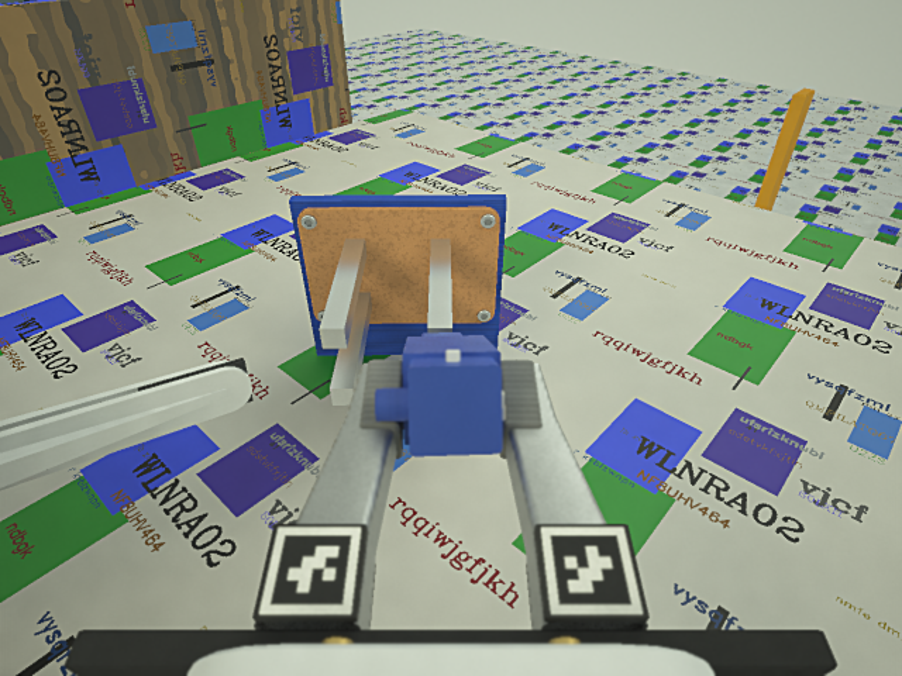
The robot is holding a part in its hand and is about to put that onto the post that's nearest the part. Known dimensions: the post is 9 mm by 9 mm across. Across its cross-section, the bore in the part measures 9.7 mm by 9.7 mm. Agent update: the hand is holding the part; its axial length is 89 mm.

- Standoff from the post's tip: 0.0078 m
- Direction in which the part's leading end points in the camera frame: [-0.05, -0.11, 0.99]
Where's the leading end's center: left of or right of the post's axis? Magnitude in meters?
0.0007 m right
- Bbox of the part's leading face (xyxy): [421, 332, 462, 372]
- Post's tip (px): (440, 338)
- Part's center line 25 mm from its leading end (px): (444, 363)
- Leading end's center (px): (441, 352)
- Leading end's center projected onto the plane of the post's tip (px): (441, 339)
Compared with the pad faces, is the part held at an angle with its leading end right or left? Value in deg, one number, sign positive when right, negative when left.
-2.7
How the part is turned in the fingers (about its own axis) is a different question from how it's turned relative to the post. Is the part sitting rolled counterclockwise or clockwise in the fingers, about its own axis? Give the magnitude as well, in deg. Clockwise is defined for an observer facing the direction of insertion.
1.0 degrees counterclockwise
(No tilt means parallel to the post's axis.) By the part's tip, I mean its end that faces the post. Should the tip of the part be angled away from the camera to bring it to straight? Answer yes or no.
no
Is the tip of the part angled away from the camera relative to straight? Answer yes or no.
yes
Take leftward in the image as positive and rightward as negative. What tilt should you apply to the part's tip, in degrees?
-1.7°
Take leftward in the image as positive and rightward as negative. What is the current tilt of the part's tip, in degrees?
1.7°
